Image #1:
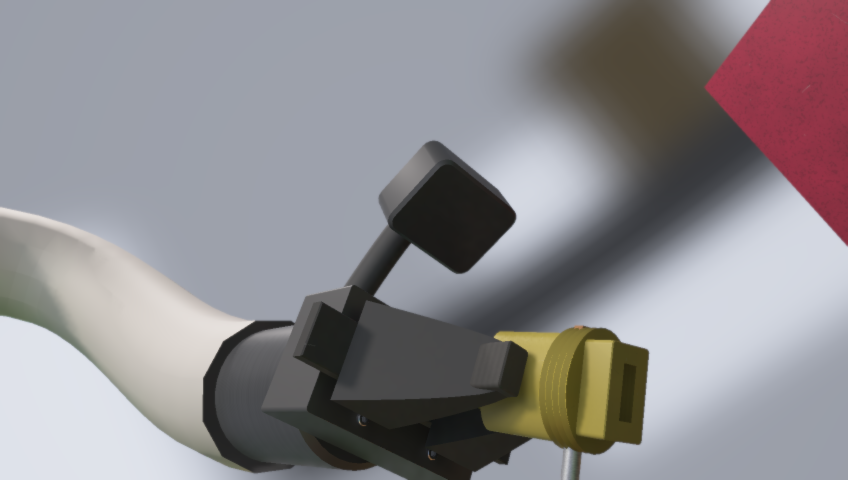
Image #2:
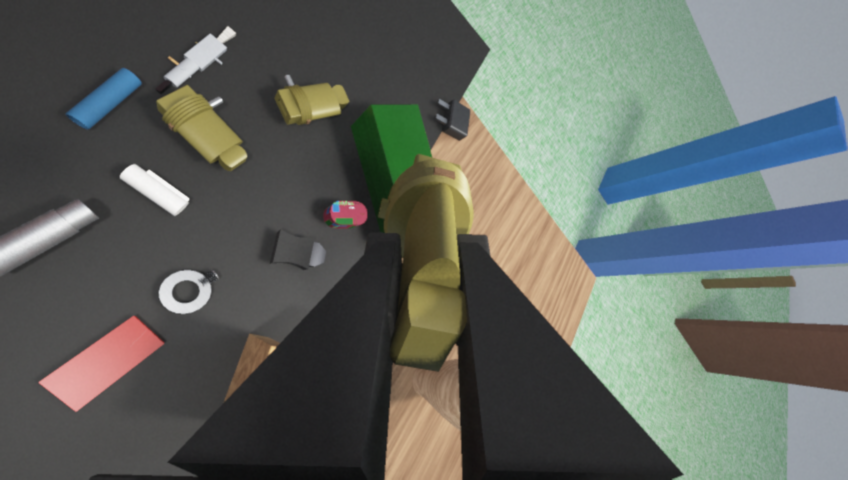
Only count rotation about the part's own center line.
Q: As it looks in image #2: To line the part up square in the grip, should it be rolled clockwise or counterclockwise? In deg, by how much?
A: Counterclockwise, 15°

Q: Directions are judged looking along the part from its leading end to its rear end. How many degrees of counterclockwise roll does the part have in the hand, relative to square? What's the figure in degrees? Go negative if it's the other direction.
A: +15

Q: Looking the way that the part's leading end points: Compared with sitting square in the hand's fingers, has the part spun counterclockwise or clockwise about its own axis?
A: Clockwise
